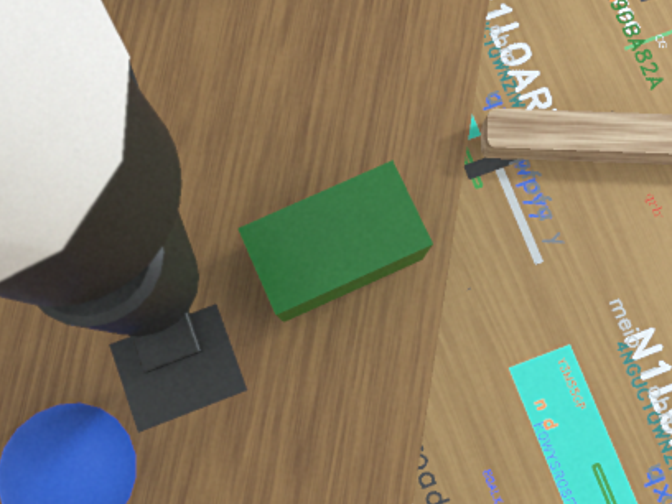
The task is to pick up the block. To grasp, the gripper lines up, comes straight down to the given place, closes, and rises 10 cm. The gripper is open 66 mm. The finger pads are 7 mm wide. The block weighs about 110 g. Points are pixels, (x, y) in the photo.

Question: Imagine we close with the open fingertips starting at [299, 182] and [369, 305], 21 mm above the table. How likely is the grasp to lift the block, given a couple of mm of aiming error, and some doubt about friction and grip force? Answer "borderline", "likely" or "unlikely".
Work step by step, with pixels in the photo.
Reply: Way in: clear.
The fingers overlap it by 20 mm from their tips.
Width at the pads: 41 mm
Once gripped, the pads press on it about 5° from head-on.
Weight: about 110 g
Center of mass: [335, 245], 0 mm horizontally from the middle of where it's gripped
The pads can hold that.
Answer: likely
